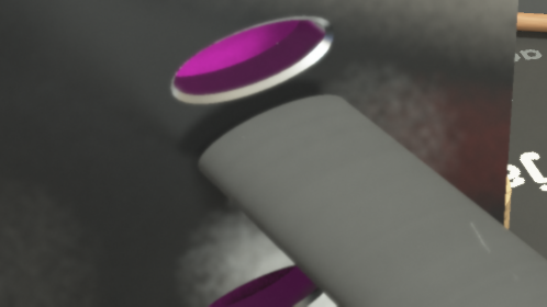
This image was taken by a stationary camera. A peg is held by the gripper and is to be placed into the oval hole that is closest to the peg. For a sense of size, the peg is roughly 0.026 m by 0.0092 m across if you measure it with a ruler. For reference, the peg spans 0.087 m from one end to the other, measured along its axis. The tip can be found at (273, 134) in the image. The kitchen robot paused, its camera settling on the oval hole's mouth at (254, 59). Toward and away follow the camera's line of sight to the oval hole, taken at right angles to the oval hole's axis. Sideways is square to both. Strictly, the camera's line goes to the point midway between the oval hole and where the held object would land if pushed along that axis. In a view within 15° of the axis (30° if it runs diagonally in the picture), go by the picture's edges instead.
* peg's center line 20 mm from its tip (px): (353, 204)
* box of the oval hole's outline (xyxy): [178, 21, 326, 97]
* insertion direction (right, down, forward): [-0.49, -0.38, 0.78]
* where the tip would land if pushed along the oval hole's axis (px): (262, 125)
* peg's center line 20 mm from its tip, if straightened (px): (353, 199)

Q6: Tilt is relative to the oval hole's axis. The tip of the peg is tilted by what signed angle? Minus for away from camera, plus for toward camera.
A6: +1.9°

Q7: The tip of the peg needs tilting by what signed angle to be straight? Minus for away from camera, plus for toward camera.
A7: -1.9°

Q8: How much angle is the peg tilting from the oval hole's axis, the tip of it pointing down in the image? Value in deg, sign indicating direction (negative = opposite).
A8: -1.7

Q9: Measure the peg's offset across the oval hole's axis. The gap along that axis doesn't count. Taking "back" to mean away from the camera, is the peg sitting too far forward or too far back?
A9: too far back

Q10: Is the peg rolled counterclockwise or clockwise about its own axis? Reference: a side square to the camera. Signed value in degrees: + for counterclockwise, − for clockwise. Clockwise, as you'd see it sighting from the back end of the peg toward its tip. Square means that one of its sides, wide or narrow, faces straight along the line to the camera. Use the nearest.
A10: -35.0

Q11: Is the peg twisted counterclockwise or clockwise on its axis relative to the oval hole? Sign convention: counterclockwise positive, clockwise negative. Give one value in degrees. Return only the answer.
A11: 3.1

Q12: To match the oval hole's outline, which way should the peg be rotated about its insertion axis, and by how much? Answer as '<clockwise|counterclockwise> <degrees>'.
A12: clockwise 3.1

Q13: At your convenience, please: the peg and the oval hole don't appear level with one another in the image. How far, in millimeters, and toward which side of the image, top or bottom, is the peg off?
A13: Toward the bottom, 7 mm

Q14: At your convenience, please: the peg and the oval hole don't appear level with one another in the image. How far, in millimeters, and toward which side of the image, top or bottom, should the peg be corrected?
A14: Toward the top, 7 mm
